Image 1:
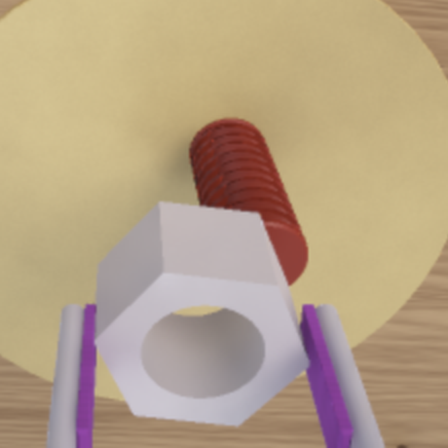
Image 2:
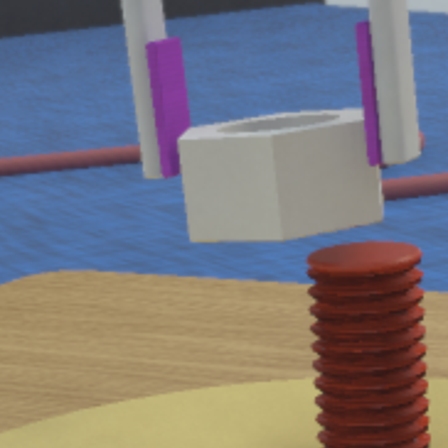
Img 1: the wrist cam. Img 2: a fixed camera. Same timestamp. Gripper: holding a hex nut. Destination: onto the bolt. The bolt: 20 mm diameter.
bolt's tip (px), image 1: [261, 262]
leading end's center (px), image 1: [193, 274]
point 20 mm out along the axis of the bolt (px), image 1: [289, 353]
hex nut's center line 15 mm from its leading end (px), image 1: [201, 342]
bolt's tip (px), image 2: [363, 252]
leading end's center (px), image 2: [288, 224]
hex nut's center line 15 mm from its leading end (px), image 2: [279, 135]
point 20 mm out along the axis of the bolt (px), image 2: [357, 131]
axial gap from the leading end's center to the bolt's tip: 4.2 mm
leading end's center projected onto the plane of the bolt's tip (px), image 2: [290, 248]
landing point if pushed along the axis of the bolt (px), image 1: [190, 257]
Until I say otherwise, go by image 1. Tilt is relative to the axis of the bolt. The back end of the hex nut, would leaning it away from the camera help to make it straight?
Yes
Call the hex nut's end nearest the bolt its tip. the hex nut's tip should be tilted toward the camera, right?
yes
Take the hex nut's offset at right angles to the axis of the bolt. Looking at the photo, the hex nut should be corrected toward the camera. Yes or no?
No
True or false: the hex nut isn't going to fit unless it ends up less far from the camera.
False
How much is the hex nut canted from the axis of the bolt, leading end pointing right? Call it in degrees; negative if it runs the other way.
3
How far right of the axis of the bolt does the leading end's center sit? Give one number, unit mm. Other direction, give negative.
-13.5
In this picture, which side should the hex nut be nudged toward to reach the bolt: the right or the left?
It should be nudged toward the right.
